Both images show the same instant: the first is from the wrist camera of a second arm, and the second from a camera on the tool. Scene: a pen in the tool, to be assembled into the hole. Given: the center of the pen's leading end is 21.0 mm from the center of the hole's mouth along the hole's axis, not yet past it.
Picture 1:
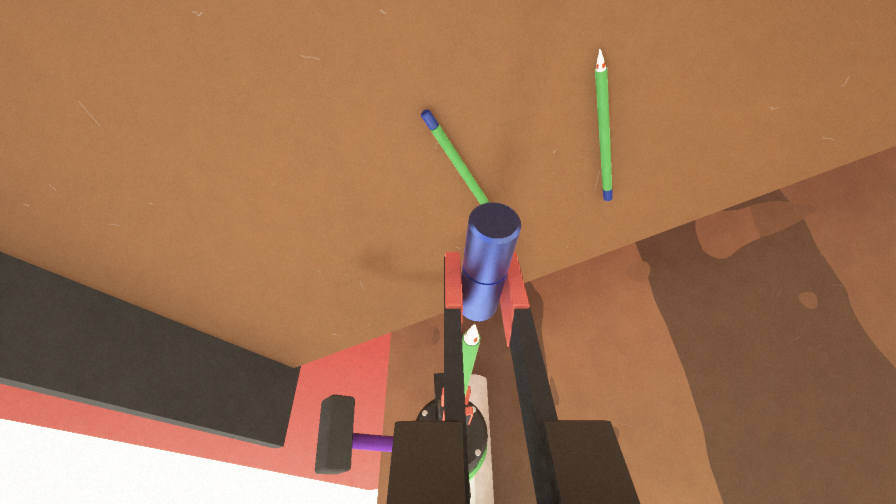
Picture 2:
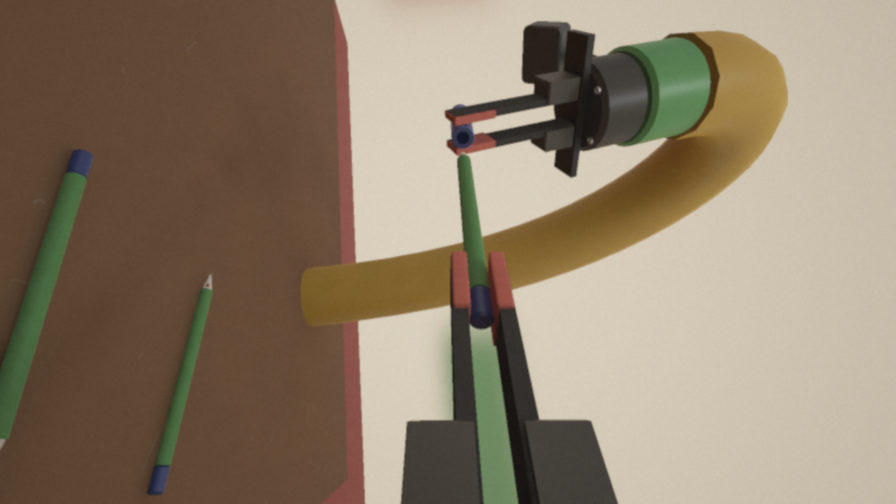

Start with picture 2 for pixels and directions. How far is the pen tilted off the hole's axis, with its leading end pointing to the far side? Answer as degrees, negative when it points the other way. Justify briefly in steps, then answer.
Leading end at (462, 151)
50 mm back along its center line: (466, 189)
If it were straight, that would be at (466, 189)
The difference has a component of 0.0 px to the far side
At about 1.82 px/mm, that's 0.0 / 1.82 = 0.0 mm
Its tail end leans asin(0.0 / 50) = 0° that way
=> 0
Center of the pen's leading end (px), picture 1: (474, 324)
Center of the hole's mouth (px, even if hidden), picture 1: (477, 303)
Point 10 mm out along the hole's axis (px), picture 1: (475, 315)
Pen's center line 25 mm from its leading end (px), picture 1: (469, 347)
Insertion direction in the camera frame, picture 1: [0.05, -0.56, -0.83]
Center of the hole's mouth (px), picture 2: (462, 137)
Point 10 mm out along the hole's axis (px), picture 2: (463, 143)
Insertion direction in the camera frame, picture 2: [-0.02, -0.57, 0.82]
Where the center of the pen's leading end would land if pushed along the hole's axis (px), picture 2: (461, 139)
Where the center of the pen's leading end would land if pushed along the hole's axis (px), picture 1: (479, 301)
